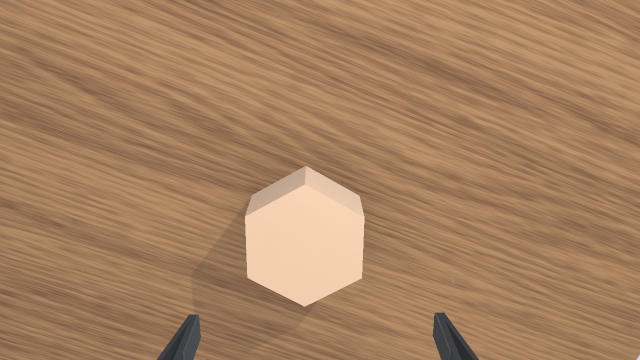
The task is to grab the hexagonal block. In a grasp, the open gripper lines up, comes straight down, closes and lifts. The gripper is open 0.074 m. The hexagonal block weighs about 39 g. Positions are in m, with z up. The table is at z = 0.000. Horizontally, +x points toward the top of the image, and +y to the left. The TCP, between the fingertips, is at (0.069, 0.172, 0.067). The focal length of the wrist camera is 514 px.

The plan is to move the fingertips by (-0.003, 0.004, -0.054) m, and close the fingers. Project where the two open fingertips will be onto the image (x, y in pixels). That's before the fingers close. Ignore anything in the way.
(218, 255) and (395, 253)

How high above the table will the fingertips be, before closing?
0.013 m

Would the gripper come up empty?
No

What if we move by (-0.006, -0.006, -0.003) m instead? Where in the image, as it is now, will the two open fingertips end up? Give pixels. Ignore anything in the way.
(222, 337) and (449, 335)
